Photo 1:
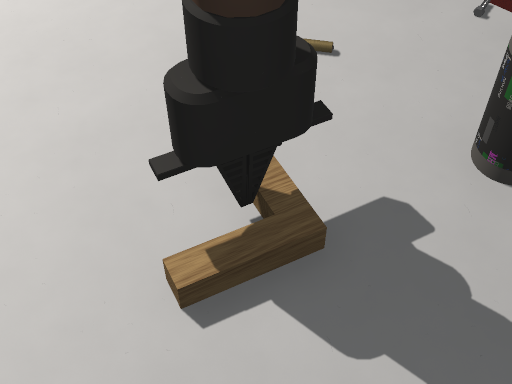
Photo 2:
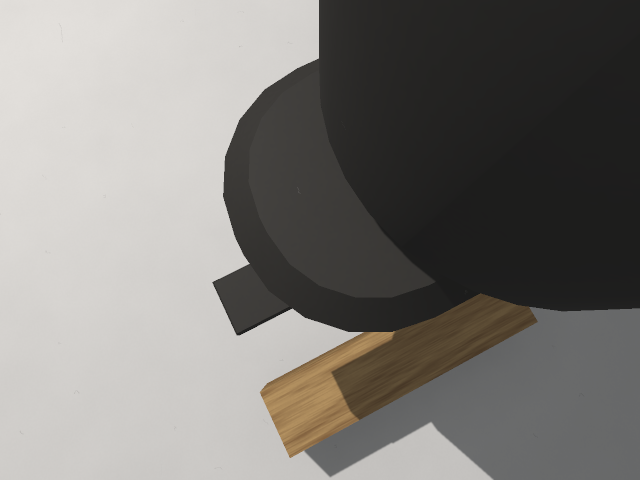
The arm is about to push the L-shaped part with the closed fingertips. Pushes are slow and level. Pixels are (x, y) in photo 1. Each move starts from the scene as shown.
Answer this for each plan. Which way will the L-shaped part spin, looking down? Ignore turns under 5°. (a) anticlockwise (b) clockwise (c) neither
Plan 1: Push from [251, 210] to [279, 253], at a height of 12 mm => c
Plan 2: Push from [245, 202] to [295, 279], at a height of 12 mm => c
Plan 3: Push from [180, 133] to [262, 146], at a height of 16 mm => b
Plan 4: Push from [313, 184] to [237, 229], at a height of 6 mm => c
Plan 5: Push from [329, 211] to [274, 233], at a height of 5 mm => b
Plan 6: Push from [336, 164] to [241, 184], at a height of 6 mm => a
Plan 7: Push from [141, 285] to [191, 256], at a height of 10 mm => c
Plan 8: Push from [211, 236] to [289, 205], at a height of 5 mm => c
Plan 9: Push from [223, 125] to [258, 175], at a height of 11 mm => b
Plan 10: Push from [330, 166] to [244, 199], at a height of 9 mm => a
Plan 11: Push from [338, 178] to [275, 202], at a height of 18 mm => c
